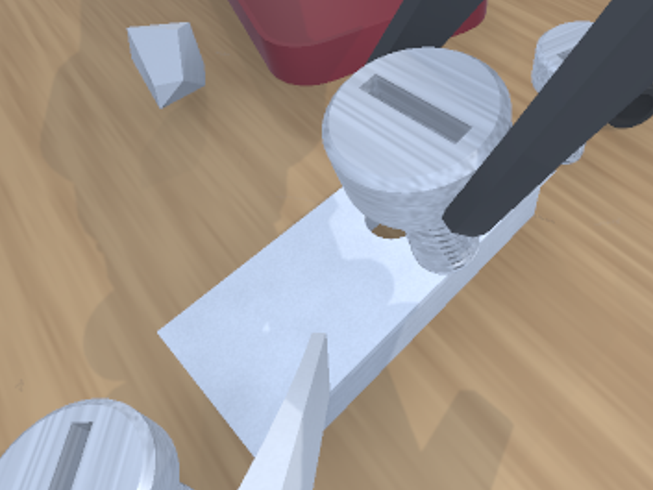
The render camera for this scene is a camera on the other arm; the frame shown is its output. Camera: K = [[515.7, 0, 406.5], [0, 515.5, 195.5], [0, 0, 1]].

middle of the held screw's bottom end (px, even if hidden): (445, 244)
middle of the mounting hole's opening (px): (392, 215)
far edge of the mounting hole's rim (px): (392, 192)
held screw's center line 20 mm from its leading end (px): (433, 195)
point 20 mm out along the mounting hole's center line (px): (387, 169)
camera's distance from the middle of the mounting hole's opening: 14.9 cm
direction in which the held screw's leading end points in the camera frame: [0.18, 0.55, 0.81]
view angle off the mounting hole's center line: 37°
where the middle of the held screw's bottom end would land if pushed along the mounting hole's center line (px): (445, 287)
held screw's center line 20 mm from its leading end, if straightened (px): (446, 188)
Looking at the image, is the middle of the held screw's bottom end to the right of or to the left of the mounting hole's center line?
right
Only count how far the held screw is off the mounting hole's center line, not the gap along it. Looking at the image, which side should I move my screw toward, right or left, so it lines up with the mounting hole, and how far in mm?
Left, 12.9 mm
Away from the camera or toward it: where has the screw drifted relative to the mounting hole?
Toward it
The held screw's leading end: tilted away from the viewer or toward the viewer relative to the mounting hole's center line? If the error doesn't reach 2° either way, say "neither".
away
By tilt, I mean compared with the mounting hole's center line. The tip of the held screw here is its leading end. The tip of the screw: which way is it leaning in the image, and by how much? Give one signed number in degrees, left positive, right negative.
-7°
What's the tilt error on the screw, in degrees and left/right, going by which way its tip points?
7° right
